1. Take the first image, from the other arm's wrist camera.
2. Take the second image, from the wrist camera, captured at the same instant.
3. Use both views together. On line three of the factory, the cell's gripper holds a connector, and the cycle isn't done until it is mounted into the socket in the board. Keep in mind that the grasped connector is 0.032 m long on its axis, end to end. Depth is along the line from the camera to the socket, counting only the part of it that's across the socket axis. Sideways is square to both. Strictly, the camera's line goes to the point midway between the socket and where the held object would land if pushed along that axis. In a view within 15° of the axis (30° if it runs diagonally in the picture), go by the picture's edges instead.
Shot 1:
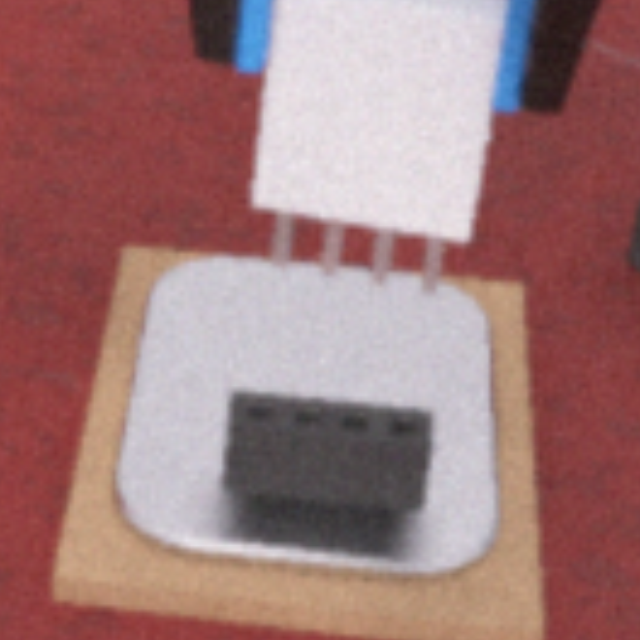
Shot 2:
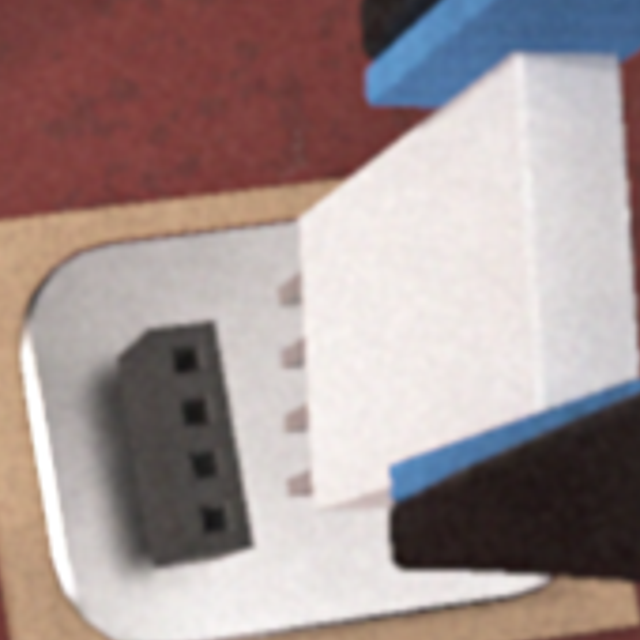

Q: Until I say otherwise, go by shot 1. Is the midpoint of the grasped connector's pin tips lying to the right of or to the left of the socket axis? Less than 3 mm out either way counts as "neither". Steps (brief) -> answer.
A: Tip at (353, 276), socket at (330, 417)
Gap along the axis ≈ 18.5 mm
Pushed straight in, it lands at (337, 420)
Its miss has a component of 6.9 px to the right
Scale that way ≈ 9.47 px/mm
Offset = 6.9 / 9.47 = 0.7 mm
Answer: neither
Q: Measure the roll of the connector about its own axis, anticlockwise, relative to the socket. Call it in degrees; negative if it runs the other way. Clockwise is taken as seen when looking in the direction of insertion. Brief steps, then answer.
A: Across its tip, its midline runs from (272, 262) to (436, 291)
Matched to the socket, that would run from (271, 267) to (436, 285)
So it's rolled about 7° clockwise
Answer: -7
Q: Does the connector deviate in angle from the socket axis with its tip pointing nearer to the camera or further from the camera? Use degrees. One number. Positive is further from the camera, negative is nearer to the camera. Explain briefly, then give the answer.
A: If it were straight, the connector would be seen about 57° from end-on
It's seen about 58° from end-on
Its tail end leans 58 - 57 = 1° further from the camera, so its tip points nearer to the camera
Answer: -1
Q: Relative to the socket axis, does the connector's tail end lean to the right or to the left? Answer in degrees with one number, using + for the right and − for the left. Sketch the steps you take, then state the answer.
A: Tip at (353, 276)
30 mm back along its center line: (391, 9)
If it were straight, that would be at (385, 13)
The difference has a component of 5.7 px to the right
At about 10.71 px/mm, that's 5.7 / 10.71 = 0.5 mm
Its tail end leans asin(0.5 / 30) = 1° that way, so its tip points to the left
Answer: 1
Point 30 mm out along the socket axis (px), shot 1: (358, 178)
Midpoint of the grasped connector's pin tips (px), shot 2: (291, 392)
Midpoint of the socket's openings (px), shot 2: (201, 437)
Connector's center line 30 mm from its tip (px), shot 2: (558, 254)
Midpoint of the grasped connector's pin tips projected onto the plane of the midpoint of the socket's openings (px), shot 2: (199, 445)
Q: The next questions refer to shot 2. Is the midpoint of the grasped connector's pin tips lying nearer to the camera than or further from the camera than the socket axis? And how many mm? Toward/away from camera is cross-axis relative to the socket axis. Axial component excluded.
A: Nearer, 0.6 mm
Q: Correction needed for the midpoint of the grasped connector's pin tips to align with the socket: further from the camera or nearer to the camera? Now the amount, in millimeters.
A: Further, 0.6 mm
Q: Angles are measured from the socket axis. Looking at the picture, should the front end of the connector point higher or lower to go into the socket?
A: lower
